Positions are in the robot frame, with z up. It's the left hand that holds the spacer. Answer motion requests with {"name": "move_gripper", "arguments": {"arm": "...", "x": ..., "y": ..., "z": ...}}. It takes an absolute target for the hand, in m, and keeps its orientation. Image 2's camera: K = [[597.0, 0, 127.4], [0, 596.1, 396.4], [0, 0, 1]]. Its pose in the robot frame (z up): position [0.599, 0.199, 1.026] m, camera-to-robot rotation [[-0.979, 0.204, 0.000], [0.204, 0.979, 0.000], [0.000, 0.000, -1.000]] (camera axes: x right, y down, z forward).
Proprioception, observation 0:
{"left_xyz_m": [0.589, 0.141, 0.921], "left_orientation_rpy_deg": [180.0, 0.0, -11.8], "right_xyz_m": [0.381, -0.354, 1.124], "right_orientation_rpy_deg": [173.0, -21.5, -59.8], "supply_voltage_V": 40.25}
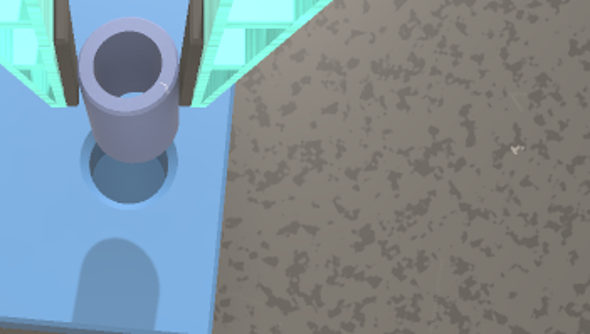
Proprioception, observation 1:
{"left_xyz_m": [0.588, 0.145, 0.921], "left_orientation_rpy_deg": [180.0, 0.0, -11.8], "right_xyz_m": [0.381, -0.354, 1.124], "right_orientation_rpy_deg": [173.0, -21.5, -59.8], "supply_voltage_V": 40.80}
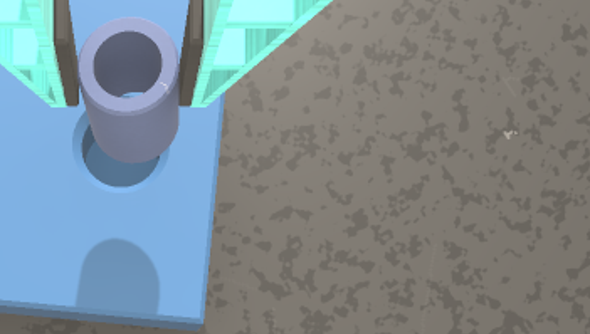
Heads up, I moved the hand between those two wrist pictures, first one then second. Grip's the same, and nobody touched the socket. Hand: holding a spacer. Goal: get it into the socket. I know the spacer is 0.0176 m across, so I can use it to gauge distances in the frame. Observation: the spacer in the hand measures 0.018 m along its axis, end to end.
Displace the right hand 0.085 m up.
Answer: {"name": "move_gripper", "arguments": {"arm": "right", "x": 0.381, "y": -0.354, "z": 1.209}}
